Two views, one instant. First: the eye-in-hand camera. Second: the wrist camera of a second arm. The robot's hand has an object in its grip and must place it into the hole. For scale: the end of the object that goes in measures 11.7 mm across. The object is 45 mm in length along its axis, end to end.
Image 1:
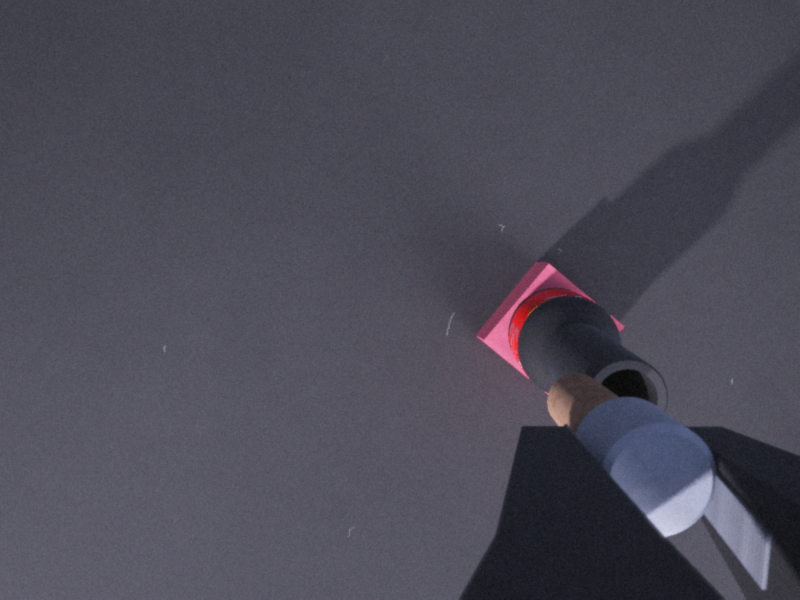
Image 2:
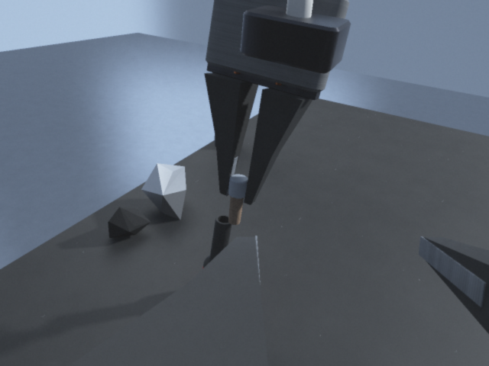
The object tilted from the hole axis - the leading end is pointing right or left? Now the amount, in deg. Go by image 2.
3° right
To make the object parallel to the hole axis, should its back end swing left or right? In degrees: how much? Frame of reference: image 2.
3° right
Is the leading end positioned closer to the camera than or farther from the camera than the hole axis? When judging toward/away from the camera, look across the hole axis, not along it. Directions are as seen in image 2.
Closer
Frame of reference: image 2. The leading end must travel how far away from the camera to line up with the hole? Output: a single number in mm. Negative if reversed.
4.1
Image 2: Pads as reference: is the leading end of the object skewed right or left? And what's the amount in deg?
3° right
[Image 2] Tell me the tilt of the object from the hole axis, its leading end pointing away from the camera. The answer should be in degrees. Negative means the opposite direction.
-1
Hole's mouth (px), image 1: (626, 399)
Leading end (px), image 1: (575, 400)
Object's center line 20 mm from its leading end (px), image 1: (606, 430)
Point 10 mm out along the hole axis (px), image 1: (641, 412)
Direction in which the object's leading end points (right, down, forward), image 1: [-0.04, -0.12, 0.99]
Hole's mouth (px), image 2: (224, 219)
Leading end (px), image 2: (234, 221)
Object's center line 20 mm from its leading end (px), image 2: (236, 203)
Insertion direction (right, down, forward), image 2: [-0.16, 0.86, 0.48]
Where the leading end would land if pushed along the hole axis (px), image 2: (233, 223)
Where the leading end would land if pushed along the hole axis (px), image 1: (573, 398)
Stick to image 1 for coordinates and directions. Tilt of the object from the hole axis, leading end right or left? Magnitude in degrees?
3° left
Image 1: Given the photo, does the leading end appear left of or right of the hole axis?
Left
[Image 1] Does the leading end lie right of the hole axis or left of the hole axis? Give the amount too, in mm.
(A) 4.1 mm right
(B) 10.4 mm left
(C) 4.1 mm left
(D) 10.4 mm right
B
